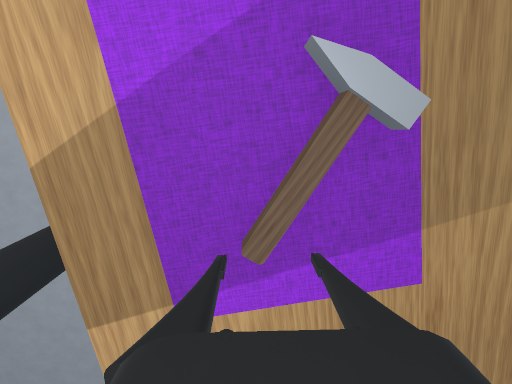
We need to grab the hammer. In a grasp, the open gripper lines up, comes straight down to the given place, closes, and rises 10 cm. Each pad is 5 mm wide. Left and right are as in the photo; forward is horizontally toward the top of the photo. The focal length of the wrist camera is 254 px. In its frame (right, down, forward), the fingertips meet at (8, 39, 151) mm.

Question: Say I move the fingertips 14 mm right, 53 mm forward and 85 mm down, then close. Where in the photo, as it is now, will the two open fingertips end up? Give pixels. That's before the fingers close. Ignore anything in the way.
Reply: (250, 154) and (307, 154)

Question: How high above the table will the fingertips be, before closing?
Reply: 12 mm

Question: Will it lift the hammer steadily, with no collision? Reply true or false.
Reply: false
